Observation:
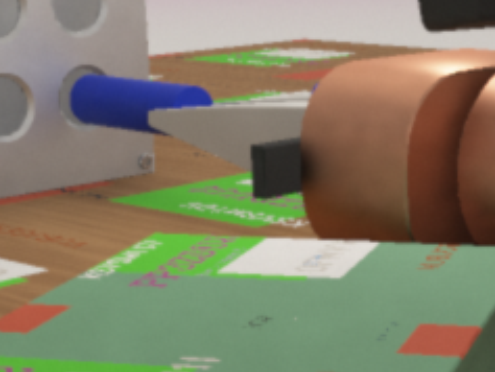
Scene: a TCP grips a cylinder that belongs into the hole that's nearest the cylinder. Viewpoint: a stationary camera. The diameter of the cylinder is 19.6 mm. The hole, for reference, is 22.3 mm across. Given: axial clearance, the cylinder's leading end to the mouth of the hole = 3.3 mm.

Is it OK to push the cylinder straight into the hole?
Yes. It's lined up and straight, so push it straight in.
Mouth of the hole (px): (86, 97)
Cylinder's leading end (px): (90, 99)
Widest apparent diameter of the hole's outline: 57 px
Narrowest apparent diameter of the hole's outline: 47 px
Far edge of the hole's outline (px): (109, 101)
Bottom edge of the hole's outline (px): (83, 126)
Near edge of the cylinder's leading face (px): (69, 96)
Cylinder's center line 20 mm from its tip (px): (121, 103)
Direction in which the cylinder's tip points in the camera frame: [-0.76, -0.16, 0.64]
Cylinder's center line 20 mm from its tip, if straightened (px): (121, 103)
